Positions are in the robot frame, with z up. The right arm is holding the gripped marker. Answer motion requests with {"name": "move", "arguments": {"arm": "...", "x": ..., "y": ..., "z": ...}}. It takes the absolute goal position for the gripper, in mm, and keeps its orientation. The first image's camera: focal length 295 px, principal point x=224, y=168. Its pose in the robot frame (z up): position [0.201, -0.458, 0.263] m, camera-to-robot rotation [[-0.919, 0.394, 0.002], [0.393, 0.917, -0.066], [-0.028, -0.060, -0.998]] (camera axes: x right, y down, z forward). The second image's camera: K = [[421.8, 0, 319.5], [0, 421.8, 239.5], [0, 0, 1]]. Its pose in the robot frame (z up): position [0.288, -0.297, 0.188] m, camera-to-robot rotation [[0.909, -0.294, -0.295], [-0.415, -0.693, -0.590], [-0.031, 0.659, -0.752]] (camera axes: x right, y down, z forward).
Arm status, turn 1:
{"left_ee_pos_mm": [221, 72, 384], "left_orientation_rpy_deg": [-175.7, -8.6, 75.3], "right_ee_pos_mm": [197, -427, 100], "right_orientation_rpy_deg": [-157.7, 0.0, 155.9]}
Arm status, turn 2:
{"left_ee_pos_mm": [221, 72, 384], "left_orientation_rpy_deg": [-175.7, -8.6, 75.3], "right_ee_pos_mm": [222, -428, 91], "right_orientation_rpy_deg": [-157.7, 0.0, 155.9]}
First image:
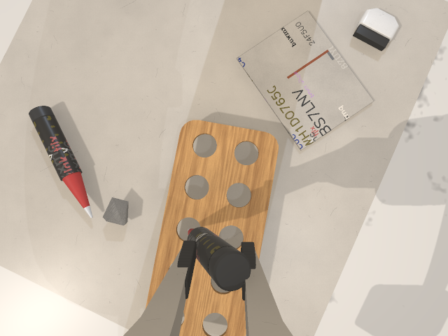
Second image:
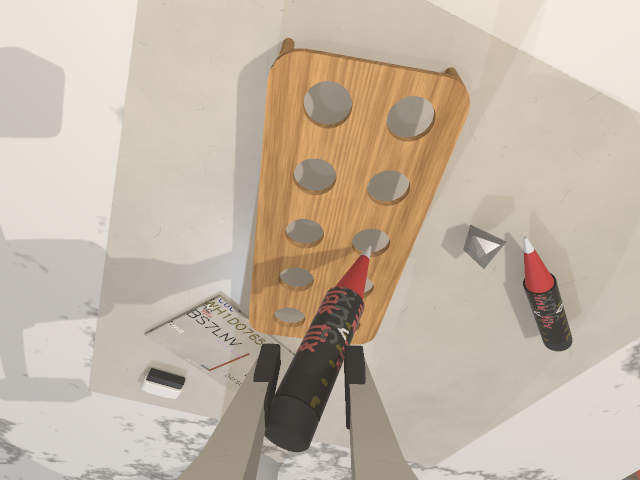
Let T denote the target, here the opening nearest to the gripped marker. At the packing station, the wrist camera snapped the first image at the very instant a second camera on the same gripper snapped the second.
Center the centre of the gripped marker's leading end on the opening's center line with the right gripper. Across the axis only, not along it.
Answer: {"name": "move", "arguments": {"arm": "right", "x": 223, "y": -428, "z": 91}}

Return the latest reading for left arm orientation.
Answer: [-175.7, -8.6, 75.3]
